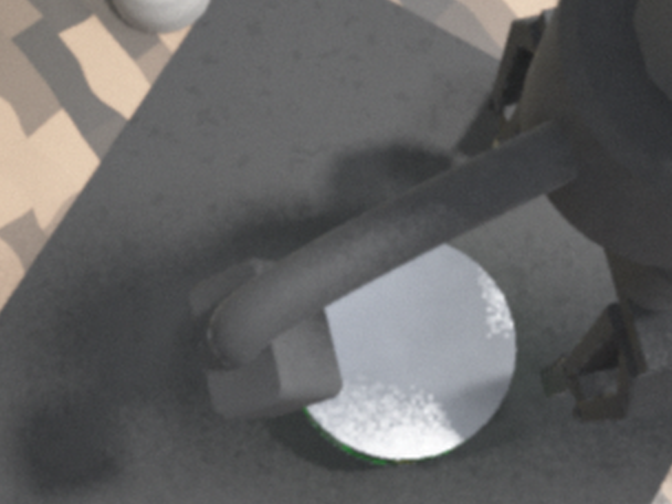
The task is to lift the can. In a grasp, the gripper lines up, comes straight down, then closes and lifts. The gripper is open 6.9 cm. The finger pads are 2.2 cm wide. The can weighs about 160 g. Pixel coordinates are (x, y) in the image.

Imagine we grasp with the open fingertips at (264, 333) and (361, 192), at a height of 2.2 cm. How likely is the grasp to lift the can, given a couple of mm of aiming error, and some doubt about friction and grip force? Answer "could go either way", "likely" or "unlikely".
unlikely
